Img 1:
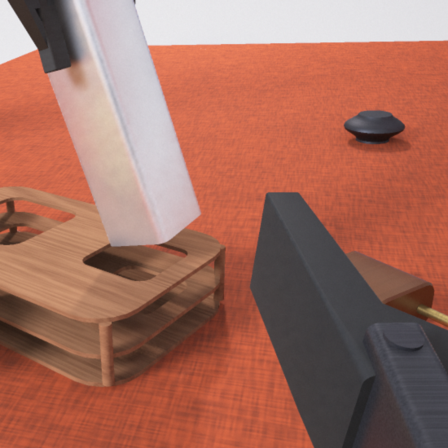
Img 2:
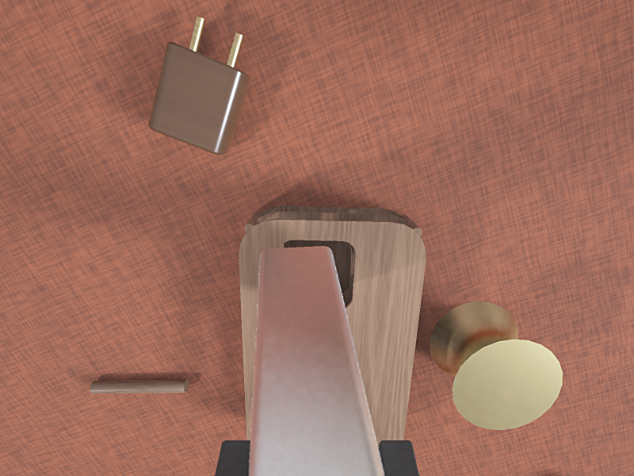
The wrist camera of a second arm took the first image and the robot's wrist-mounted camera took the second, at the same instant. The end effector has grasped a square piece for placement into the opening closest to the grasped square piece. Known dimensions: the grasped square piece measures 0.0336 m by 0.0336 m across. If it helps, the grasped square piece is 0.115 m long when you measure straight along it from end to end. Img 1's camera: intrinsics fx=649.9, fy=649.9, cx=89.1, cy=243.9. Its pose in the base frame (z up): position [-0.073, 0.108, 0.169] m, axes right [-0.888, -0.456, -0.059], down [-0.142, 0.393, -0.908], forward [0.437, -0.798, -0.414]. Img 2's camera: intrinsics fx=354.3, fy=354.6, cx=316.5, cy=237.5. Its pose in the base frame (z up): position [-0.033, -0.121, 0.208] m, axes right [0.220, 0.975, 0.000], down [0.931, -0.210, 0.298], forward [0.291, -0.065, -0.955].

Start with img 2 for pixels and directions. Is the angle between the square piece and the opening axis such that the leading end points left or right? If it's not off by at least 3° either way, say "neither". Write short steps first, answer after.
Leading end at (296,275)
50 mm back along its center line: (304,363)
If it were straight, that would be at (289,333)
The difference has a component of 17.0 px right
At about 2.8 px/mm, that's 17.0 / 2.8 = 6.1 mm
Its back end leans asin(6.1 / 50) = 7° that way, so its leading end points left
Final answer: left
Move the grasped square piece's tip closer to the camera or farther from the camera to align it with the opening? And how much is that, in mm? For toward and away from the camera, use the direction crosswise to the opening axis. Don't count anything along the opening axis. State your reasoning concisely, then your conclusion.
Img 2: leading end at (296,275), opening at (317,275)
Img 1: leading end at (155,229), opening at (135,256)
Let g be the gap along the axis, d the offset away from img 2's camera, and s the offset to the right in img 2
s ≈ -10.1 mm
In img 2 it looks 0.0 mm out along the axis: 0.4 g + 0.92 d + 0.06 s = 0.0
In img 1 it looks 12.3 mm out along the axis: 0.9 g + 0.28 d - 0.33 s = 12.3
Solving: g = 11.3 mm, d = -4.2 mm
Final answer: farther, 4.2 mm
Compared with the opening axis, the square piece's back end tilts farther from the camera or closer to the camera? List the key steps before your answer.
If it were straight, the square piece would be seen about 24° from end-on
It's seen about 40° from end-on
Its back end leans 40 - 24 = 16° farther from the camera, so its leading end points closer to the camera
Final answer: farther
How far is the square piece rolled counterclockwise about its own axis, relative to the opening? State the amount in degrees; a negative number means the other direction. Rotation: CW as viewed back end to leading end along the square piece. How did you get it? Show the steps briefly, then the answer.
Across its leading end, its midline runs from (261,277) to (331,273)
Matched to the opening, that would run from (261,277) to (331,274)
So it's rolled about 1° counterclockwise
Final answer: 1
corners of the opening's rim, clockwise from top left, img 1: (76,261), (128,233), (193,251), (143,284)
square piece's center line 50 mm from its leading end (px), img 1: (120,125)
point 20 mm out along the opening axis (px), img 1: (133,216)
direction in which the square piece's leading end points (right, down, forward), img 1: [0.34, 0.89, 0.29]
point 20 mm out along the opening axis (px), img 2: (317,293)
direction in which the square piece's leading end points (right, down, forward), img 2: [-0.10, -0.56, 0.83]
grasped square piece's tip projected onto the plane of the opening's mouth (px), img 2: (298,266)
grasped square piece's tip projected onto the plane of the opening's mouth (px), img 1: (156,251)
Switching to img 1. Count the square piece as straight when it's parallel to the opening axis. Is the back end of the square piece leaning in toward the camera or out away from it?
away
